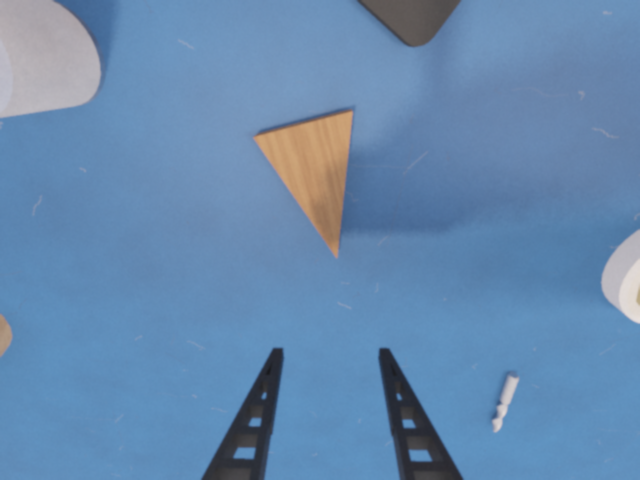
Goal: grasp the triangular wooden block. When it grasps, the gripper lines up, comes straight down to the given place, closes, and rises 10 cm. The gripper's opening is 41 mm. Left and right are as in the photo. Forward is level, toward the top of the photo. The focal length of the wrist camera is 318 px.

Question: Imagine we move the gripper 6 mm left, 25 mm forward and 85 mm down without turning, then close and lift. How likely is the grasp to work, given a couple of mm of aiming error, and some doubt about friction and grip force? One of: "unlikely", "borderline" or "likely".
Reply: unlikely

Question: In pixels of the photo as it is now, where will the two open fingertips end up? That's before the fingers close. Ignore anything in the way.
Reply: [289, 219] and [354, 219]

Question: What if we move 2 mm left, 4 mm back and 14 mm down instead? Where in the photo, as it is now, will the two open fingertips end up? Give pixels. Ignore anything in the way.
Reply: [284, 335] and [370, 336]

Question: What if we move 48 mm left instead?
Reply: [175, 350] and [268, 351]

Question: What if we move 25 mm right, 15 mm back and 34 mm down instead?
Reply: [338, 324] and [413, 324]

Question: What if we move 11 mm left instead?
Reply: [258, 352] and [353, 352]
